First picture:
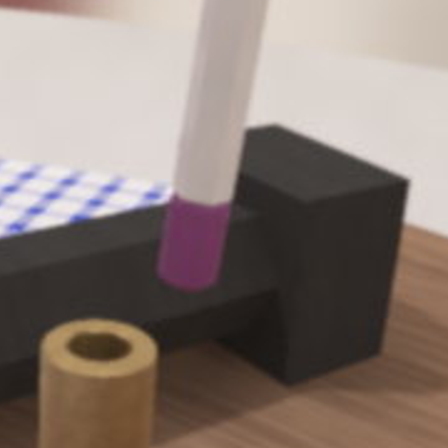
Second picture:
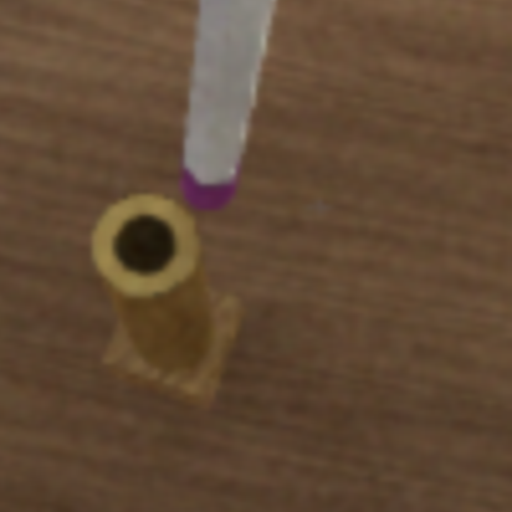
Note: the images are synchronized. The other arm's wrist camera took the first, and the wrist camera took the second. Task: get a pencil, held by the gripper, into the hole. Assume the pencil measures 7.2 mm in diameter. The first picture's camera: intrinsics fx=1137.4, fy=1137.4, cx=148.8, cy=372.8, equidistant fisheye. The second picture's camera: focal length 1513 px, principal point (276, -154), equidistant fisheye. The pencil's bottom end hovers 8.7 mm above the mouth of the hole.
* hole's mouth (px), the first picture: (99, 344)
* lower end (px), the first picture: (186, 280)
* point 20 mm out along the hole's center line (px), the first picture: (107, 193)
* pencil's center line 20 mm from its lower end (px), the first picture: (213, 127)
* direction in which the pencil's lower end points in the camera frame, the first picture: [-0.14, 0.85, 0.51]
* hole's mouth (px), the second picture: (145, 244)
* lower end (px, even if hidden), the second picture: (207, 186)
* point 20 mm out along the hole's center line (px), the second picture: (132, 203)
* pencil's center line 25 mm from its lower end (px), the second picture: (218, 123)
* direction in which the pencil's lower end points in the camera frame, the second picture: [-0.09, 0.49, 0.87]
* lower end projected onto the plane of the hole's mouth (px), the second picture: (210, 204)
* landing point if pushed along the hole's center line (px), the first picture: (180, 343)
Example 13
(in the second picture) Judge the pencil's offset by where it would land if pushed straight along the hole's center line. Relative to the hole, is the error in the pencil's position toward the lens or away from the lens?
Away from the lens
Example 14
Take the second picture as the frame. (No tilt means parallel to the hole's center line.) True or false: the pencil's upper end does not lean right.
false
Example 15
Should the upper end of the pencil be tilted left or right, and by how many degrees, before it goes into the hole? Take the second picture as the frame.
Left, 5 degrees
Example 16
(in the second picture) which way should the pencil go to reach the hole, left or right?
left
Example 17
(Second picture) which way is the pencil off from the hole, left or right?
right
